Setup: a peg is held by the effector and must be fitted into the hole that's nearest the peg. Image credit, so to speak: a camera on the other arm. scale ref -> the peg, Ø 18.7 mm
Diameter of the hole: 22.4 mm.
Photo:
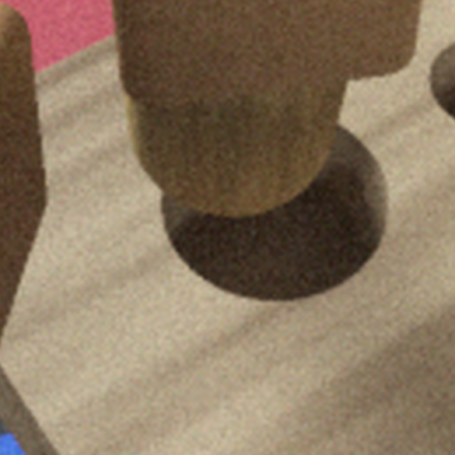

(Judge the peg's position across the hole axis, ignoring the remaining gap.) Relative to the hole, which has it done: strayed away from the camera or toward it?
toward
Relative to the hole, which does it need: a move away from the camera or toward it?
away
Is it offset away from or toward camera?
Toward
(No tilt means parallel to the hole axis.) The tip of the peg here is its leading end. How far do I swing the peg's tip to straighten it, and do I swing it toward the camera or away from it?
17°, toward the camera
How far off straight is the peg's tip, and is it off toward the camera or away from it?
17°, away from the camera
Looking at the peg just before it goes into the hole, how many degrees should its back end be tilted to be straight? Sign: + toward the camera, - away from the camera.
-17°
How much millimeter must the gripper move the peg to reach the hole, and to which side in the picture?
4.1 mm to the right
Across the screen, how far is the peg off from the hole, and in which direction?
4.1 mm to the left
